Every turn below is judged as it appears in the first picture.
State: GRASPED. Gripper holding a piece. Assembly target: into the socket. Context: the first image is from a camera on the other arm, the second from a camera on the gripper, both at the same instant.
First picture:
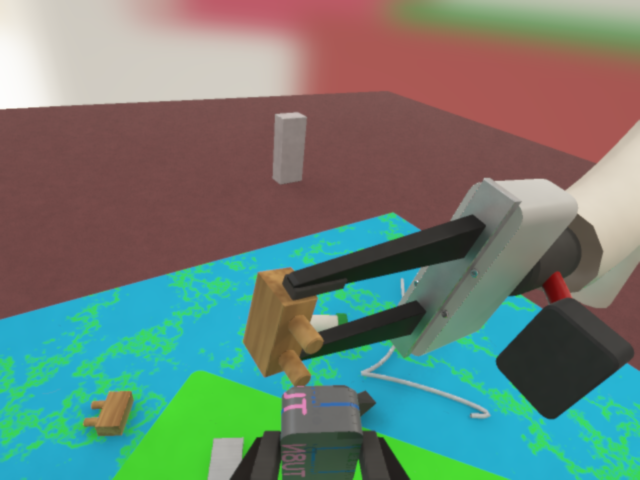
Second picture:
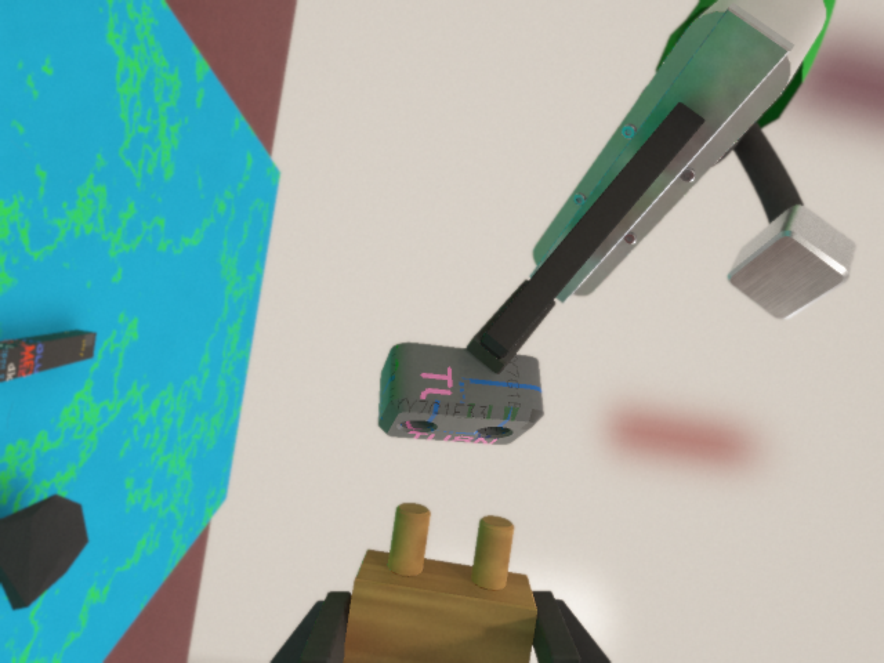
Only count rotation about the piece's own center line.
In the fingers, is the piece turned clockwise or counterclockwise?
clockwise
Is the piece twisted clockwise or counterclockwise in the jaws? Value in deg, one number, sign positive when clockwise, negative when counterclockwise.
2
